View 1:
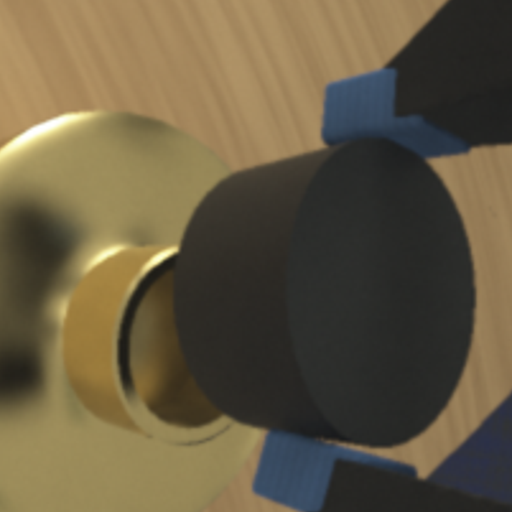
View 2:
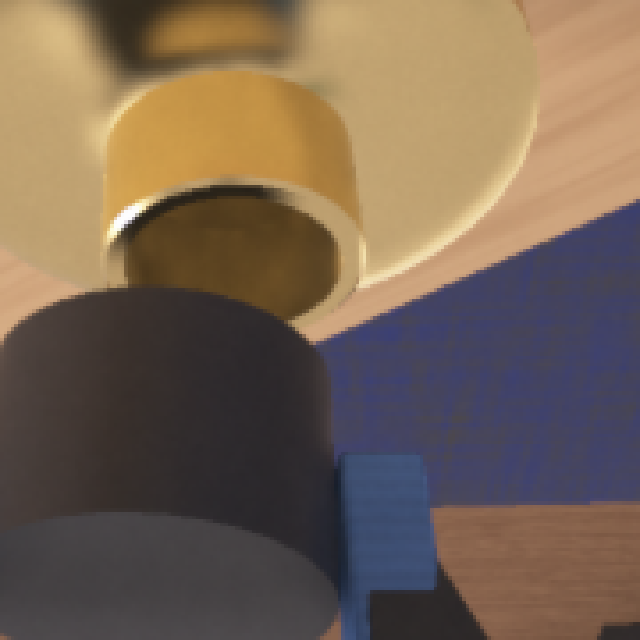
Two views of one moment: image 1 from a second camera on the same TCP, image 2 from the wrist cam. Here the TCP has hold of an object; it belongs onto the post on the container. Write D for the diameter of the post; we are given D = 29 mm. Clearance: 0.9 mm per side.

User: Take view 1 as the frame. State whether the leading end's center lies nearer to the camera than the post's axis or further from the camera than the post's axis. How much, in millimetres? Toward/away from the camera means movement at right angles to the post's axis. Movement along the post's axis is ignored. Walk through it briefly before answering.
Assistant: View 1: leading end at [273, 297], post at [196, 346]
View 2: leading end at [161, 382], post at [232, 268]
Let g be the gap along the axis, d the offset away from view 1's camera, and s the offset downward in view 1
s ≈ -7.6 mm
In view 1 it looks 9.7 mm out along the axis: 0.59 g + 0.8 d + 0.04 s = 9.7
In view 2 it looks 11.1 mm out along the axis: 0.79 g - 0.61 d - 0.05 s = 11.1
Solving: g = 14.8 mm, d = 1.6 mm
Answer: 1.6 mm further
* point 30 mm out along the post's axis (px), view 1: [338, 366]
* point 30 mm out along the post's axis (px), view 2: [244, 528]
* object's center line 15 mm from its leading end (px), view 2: [152, 524]
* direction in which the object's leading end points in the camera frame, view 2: [0.06, -0.71, 0.70]
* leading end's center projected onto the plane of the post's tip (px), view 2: [161, 265]
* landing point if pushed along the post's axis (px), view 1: [209, 294]
